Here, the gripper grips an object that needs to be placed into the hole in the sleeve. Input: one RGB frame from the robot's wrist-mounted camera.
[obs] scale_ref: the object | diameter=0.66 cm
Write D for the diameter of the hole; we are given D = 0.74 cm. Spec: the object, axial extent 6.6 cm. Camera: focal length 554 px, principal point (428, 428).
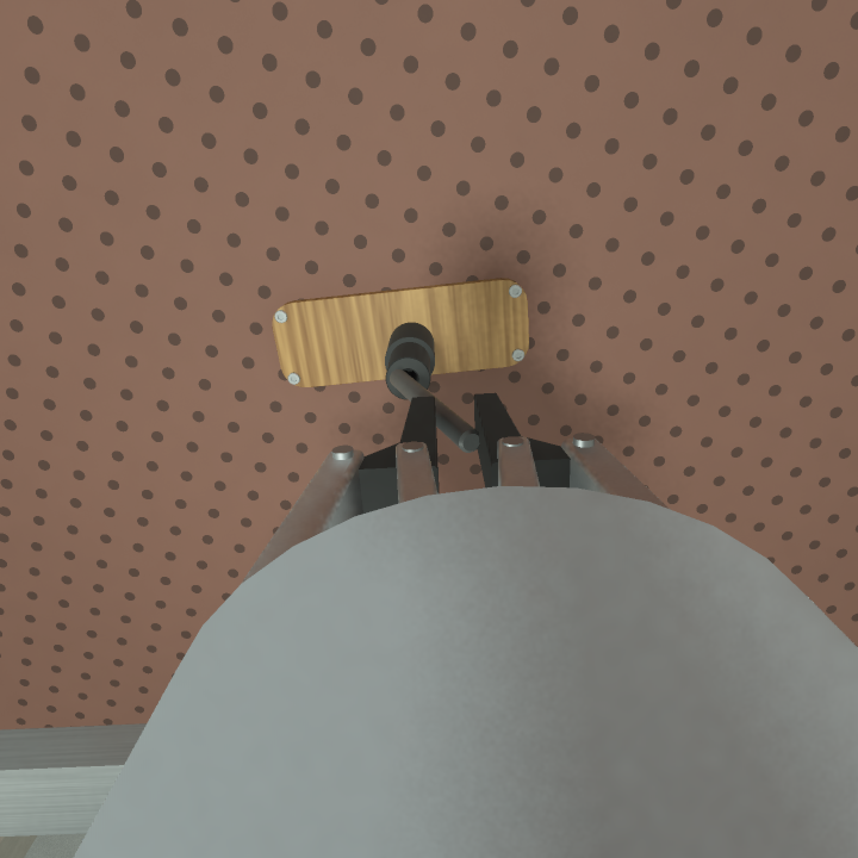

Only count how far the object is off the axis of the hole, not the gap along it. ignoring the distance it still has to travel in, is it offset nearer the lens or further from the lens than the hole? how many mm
nearer the lens, 1.8 mm
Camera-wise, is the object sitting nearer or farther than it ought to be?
nearer
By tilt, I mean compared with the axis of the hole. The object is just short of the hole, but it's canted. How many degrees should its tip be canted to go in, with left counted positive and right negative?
-19.7°
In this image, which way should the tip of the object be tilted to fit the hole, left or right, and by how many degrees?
Right, 19.7 degrees
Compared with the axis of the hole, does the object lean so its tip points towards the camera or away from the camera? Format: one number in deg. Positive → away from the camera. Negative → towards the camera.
4.2
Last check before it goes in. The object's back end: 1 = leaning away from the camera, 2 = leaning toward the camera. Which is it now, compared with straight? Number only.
2
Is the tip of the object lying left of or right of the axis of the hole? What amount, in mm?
Left, 4.0 mm
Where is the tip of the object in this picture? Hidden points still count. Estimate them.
(397, 377)
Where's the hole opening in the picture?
(408, 379)
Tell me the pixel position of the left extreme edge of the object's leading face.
(391, 377)
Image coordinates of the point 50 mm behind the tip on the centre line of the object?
(448, 422)
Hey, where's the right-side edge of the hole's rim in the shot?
(417, 380)
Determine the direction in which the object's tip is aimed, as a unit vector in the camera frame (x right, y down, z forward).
[-0.35, -0.34, 0.87]
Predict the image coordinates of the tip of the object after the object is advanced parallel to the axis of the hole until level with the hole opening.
(398, 373)
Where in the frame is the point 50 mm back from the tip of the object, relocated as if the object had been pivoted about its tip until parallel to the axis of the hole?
(388, 429)
